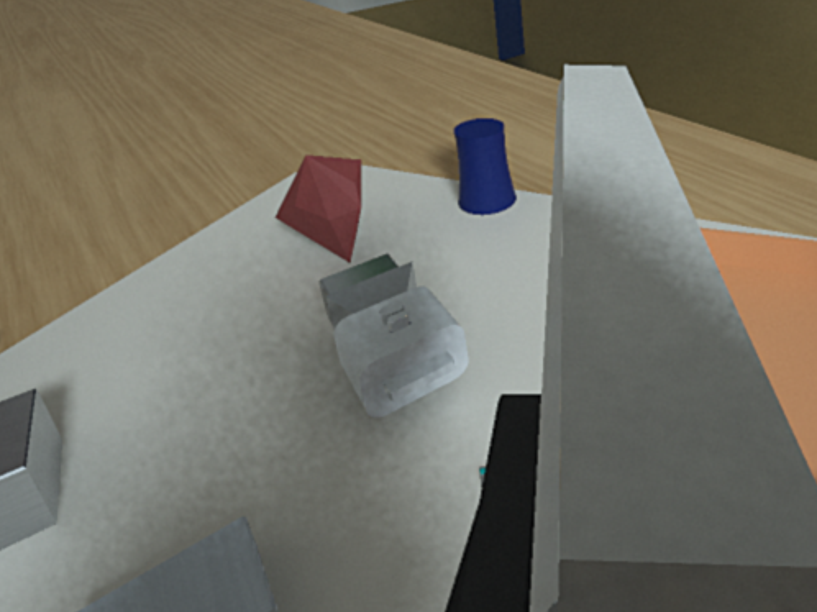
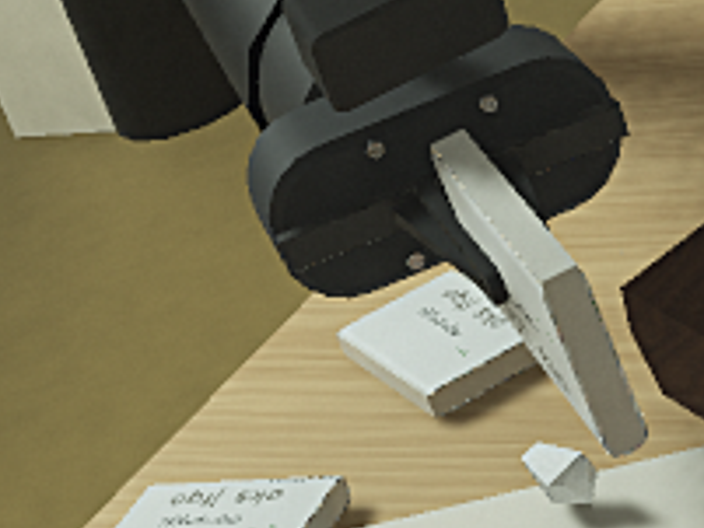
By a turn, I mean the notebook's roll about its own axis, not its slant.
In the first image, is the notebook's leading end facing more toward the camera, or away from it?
Away

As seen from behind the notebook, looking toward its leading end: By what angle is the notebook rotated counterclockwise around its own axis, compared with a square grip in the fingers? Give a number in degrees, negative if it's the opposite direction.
-4
